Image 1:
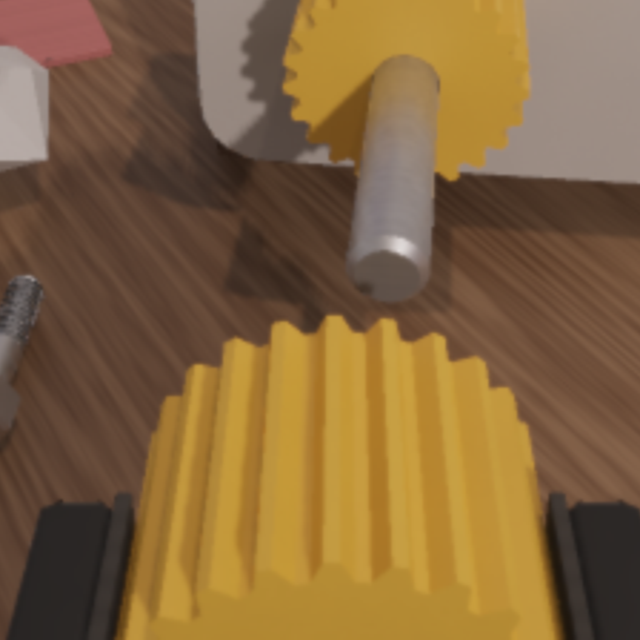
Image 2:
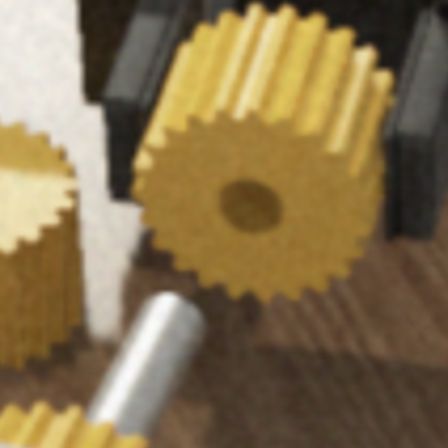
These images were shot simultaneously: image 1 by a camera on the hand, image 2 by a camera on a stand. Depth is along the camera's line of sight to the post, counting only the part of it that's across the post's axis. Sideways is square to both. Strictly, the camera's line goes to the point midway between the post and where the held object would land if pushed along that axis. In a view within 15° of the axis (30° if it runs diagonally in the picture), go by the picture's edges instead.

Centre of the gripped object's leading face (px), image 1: (340, 460)
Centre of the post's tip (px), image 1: (387, 276)
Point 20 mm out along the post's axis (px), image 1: (373, 418)
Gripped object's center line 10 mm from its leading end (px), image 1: (340, 558)
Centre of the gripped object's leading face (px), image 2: (251, 207)
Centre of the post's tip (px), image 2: (175, 317)
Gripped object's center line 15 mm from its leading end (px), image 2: (273, 141)
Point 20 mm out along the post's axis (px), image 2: (221, 227)
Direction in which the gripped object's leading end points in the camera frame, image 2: [-0.22, 0.74, -0.63]
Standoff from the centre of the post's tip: 25.4 mm
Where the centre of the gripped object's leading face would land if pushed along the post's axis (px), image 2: (193, 319)
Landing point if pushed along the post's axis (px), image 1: (363, 273)
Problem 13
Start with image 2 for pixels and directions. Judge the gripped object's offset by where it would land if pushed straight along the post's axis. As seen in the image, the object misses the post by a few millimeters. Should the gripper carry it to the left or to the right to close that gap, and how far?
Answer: To the left, 2.4 mm
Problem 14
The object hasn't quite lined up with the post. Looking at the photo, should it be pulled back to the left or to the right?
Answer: It should be pulled back to the left.
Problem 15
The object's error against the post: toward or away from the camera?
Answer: Toward
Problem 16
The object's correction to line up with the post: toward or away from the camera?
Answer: Away
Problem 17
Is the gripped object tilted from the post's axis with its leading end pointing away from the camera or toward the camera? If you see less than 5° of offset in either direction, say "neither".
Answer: neither
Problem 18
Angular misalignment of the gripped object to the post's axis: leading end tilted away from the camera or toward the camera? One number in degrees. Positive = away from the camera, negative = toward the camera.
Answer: -2.1
